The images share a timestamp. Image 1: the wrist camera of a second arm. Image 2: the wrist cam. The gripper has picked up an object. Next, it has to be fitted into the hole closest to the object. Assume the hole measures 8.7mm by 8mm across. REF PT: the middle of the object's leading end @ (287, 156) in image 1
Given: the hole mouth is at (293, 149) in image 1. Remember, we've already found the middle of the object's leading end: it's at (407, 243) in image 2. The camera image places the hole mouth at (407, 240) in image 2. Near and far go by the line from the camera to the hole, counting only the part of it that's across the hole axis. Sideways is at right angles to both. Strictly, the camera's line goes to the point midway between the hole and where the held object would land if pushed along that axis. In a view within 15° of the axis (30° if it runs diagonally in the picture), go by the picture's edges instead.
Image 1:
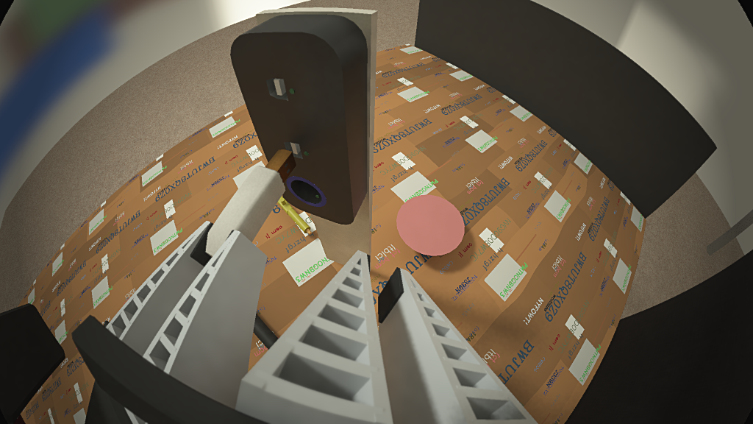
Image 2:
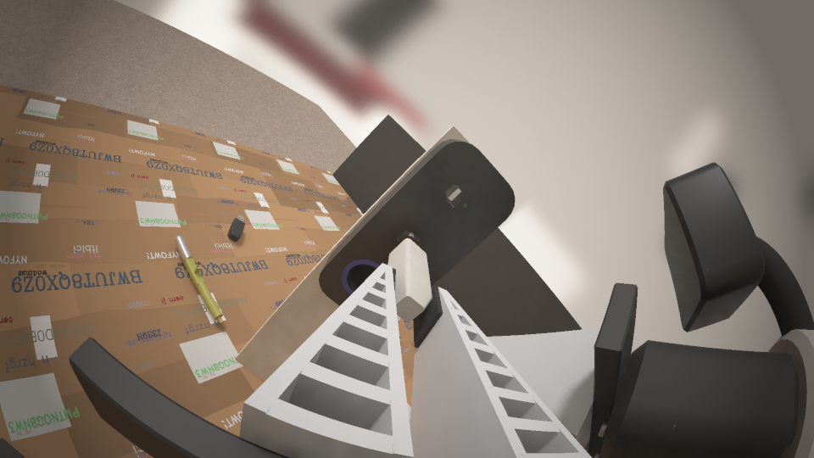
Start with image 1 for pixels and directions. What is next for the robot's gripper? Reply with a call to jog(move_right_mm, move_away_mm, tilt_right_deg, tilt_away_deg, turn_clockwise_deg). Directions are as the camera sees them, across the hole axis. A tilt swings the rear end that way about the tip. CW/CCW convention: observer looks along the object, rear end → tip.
jog(0.2, 0.3, 0, 0, 0)
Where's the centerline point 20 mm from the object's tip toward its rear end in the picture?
(260, 193)
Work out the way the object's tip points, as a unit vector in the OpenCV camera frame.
[0.36, -0.80, 0.49]
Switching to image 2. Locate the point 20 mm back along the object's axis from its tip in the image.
(407, 264)
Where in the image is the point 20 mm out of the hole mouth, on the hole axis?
(407, 259)
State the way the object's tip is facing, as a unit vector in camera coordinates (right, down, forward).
[0.00, -0.35, 0.94]
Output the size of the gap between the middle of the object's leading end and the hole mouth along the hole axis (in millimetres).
4
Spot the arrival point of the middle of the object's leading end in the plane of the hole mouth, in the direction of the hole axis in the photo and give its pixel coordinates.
(407, 239)
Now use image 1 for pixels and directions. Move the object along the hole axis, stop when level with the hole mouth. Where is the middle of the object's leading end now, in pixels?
(292, 149)
